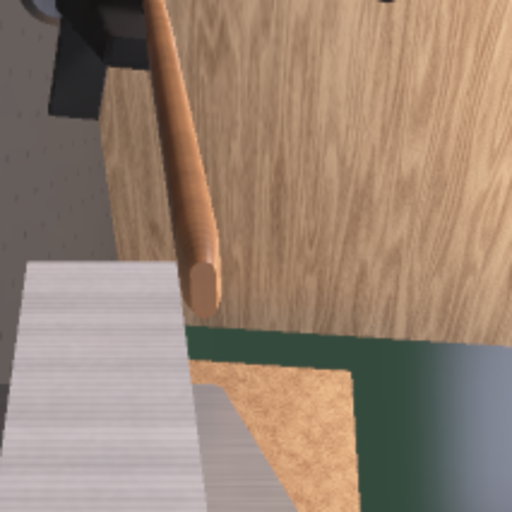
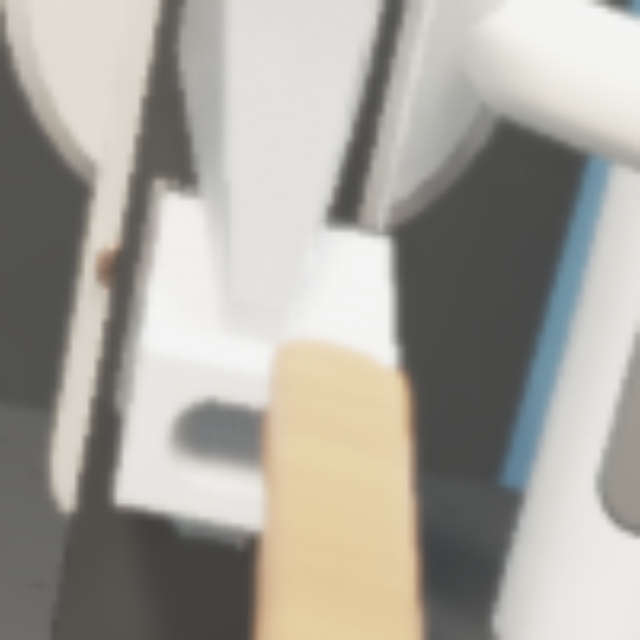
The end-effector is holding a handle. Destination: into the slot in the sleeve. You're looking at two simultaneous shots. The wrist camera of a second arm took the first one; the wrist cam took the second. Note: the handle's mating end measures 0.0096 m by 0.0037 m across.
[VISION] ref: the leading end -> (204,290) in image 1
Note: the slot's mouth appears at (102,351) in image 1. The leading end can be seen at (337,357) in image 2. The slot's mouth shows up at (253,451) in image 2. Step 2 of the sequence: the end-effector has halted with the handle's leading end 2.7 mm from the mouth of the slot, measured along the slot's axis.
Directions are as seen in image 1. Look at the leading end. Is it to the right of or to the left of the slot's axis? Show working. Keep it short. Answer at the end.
Leading end at (204,290), slot at (102,351)
Gap along the axis ≈ 2.7 mm
Pushed straight in, it lands at (207,309)
Its miss has a component of 108.0 px right
Scale that way ≈ 11.8 px/mm
Offset = 108.0 / 11.8 = 9.2 mm
Answer: right

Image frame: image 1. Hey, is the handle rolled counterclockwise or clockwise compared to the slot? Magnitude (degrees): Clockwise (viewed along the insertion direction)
clockwise, 5°
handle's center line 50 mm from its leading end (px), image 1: (164,71)
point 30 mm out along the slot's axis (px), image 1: (103,181)
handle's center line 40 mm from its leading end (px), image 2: (338,593)
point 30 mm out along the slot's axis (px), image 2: (243,621)
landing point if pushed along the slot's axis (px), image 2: (336,345)

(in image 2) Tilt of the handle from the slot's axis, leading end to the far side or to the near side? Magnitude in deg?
near side, 1°

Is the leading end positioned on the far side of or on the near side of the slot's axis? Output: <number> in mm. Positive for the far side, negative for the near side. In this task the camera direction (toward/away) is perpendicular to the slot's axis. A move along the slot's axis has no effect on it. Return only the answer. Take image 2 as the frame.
-7.9

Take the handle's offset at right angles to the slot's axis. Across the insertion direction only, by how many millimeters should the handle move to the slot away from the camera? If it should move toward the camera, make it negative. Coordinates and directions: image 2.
+7.9 mm
